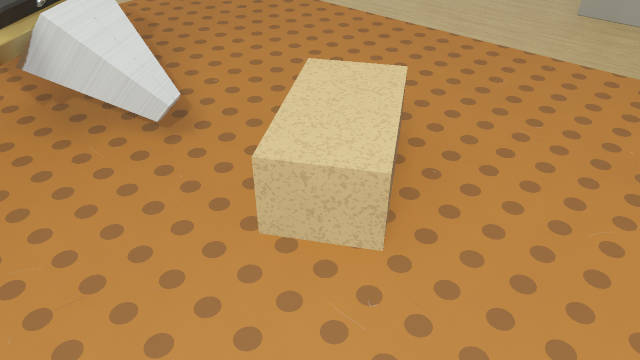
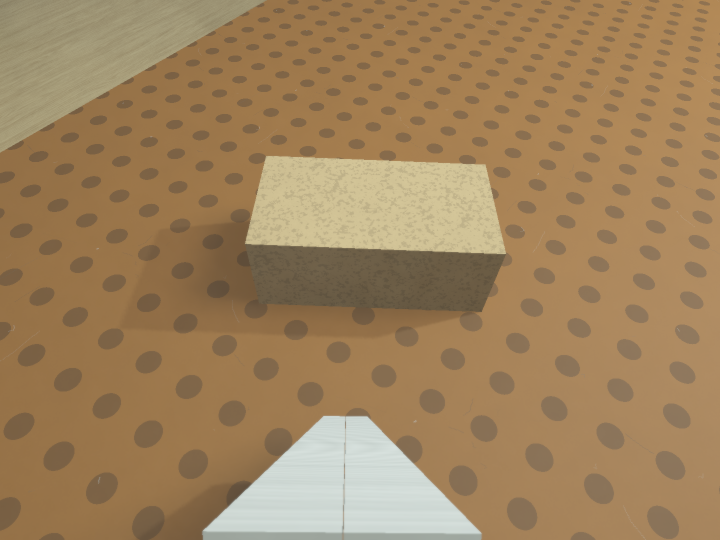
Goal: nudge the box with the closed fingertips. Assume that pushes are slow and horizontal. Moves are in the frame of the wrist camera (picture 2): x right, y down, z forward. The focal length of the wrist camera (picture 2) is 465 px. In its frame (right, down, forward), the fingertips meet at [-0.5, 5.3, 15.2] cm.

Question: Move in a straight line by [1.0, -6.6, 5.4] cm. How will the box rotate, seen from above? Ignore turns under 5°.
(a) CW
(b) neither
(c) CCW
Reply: b

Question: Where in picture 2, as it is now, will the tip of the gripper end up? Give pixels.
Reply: [370, 241]

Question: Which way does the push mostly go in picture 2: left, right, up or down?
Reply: up

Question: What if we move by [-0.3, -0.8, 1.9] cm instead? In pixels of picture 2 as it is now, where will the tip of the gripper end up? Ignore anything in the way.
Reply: [338, 394]

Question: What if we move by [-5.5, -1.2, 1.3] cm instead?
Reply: [191, 386]
